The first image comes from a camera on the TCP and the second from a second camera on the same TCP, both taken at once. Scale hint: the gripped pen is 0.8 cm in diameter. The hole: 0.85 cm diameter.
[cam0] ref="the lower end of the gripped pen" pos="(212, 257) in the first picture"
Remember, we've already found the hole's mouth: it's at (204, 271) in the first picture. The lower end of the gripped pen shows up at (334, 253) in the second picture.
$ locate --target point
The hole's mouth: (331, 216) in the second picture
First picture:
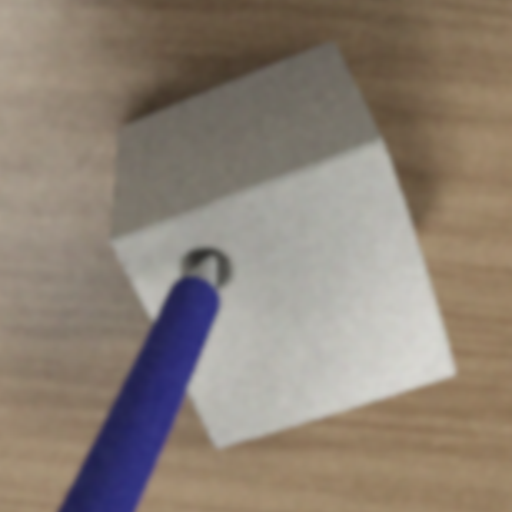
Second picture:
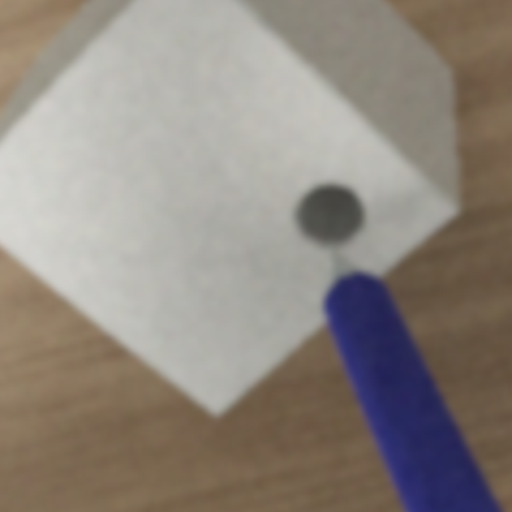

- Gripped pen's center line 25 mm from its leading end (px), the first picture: (173, 347)
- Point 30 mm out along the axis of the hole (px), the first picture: (211, 392)
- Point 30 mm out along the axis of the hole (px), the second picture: (318, 362)
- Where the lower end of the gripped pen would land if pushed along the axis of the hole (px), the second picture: (335, 244)
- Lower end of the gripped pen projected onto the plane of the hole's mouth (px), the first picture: (211, 250)
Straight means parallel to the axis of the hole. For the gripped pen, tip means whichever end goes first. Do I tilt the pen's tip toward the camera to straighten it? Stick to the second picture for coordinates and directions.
Yes.
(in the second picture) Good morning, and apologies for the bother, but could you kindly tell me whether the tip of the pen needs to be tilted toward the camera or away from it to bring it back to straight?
Toward
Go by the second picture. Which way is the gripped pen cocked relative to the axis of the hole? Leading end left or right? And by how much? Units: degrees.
14 deg left
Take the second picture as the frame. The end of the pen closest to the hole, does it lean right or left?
It leans left.
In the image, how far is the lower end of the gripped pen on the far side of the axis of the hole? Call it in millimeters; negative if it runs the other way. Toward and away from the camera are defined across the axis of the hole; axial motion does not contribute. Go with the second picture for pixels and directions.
4
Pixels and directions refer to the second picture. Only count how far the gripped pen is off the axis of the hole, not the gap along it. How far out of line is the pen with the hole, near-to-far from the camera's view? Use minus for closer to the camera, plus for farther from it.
+4 mm
